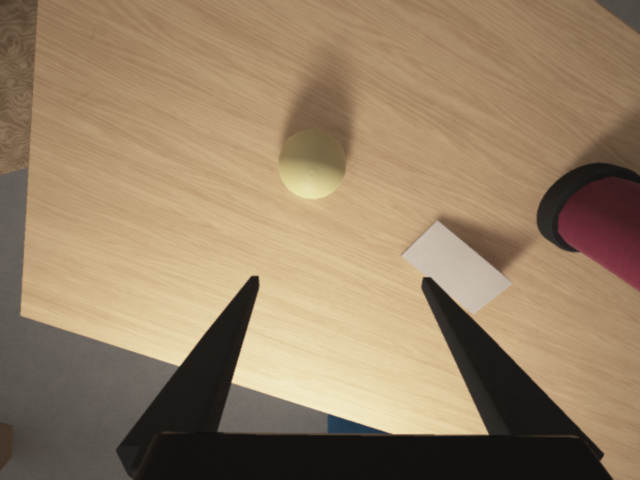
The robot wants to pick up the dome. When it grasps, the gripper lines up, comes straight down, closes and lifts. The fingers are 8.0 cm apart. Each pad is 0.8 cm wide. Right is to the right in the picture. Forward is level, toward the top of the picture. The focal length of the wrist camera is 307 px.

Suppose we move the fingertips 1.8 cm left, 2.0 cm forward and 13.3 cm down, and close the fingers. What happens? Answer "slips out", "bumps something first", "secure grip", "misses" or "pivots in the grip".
misses

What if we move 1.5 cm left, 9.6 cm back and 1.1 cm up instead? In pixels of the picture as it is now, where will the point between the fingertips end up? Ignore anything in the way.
(312, 424)

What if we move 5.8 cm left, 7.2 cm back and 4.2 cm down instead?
(253, 331)
